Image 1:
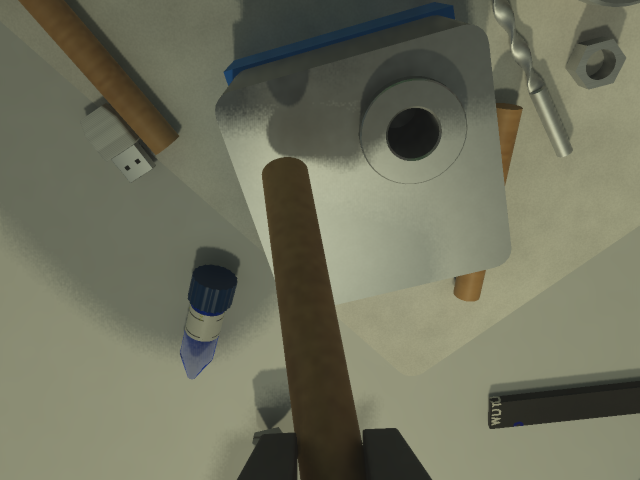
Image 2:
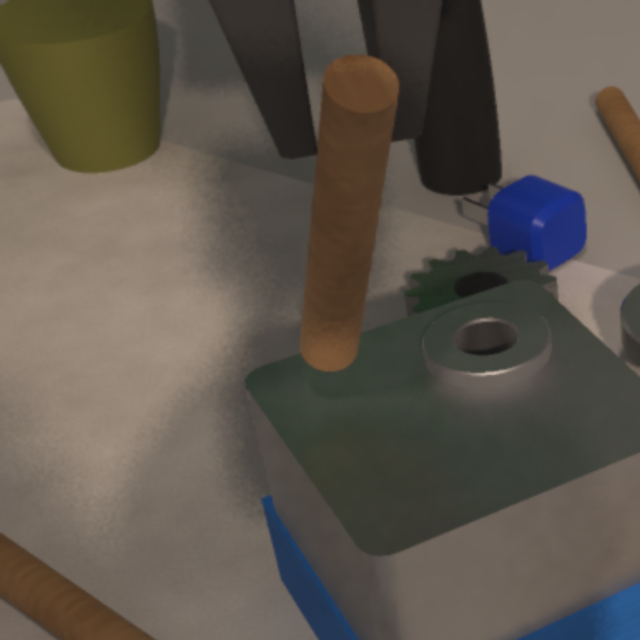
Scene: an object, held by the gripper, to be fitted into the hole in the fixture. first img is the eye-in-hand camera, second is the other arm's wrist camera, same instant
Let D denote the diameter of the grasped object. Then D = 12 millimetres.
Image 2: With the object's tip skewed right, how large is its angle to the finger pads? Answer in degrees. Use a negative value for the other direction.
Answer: -7
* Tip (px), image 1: (285, 173)
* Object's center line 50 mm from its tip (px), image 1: (314, 355)
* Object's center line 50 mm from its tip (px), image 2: (345, 211)
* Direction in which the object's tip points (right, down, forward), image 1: [-0.16, -0.81, 0.57]

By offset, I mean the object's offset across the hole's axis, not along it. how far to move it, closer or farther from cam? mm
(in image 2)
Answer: farther, 10.2 mm

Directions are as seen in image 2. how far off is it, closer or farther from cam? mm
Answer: closer, 10.2 mm
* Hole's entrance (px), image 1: (413, 134)
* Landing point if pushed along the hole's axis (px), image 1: (286, 161)

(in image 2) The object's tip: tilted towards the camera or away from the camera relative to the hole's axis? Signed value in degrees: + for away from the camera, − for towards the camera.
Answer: 27
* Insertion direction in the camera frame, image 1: [-0.02, -0.46, 0.89]
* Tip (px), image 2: (329, 346)
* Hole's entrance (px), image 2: (486, 336)
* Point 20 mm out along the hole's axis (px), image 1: (429, 157)
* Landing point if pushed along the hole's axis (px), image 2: (336, 383)

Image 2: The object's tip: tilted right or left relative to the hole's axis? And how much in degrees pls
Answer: Left, 10°
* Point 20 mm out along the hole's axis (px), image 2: (477, 260)
